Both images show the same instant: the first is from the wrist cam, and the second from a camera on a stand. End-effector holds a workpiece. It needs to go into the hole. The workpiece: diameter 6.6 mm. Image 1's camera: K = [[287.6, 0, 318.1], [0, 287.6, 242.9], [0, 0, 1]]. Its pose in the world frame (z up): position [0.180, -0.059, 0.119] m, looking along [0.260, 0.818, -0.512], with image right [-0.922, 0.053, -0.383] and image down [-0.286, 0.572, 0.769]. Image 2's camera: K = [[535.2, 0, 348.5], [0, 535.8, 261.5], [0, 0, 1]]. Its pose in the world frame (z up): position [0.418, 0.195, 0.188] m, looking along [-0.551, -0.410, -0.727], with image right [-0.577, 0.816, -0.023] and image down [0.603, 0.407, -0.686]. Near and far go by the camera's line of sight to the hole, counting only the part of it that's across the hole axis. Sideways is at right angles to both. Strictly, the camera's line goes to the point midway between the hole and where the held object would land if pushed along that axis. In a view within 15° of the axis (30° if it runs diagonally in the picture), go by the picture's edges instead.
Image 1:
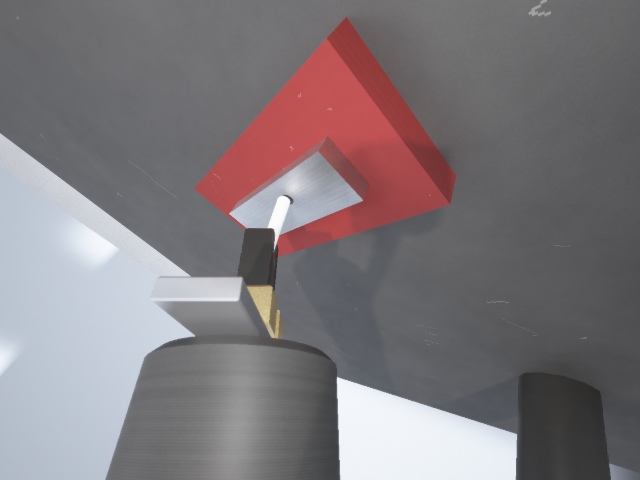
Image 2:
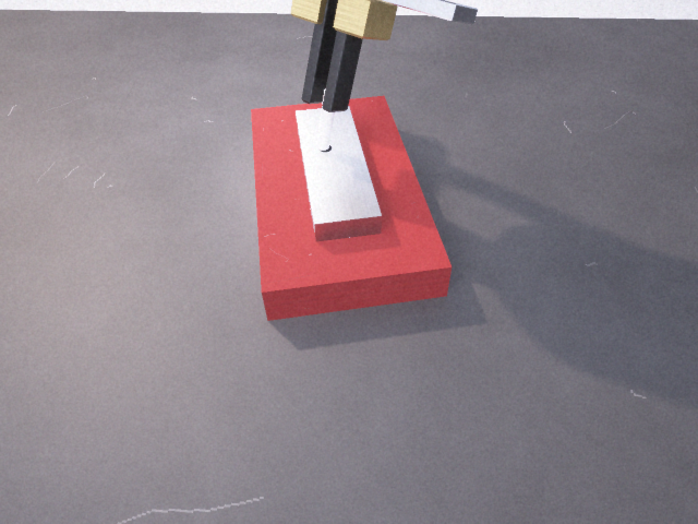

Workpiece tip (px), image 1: [284, 198]
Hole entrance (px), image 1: [288, 199]
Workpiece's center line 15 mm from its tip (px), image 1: [276, 222]
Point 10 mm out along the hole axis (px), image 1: [279, 213]
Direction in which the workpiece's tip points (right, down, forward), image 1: [0.23, -0.87, 0.43]
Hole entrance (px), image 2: [325, 148]
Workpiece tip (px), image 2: [322, 148]
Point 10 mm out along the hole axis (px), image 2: [324, 131]
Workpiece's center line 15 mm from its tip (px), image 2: [326, 121]
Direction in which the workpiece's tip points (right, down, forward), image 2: [-0.17, 0.71, 0.68]
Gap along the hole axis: 0.6 mm
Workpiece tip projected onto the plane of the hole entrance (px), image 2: [322, 149]
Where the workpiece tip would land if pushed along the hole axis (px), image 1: [285, 197]
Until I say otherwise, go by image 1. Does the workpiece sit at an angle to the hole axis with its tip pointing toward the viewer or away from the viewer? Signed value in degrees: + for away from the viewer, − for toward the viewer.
-2
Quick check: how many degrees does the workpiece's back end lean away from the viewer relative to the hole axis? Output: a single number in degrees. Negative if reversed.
2
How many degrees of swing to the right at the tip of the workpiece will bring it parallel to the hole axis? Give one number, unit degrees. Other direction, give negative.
11
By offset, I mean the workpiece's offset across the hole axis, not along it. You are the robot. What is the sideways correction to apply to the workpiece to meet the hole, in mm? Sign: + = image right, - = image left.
+1.7 mm
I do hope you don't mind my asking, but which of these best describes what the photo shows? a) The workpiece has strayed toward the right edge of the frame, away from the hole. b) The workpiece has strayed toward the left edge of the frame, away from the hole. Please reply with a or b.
b
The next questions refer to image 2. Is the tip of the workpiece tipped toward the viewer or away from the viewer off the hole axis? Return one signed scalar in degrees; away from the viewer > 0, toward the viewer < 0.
-2
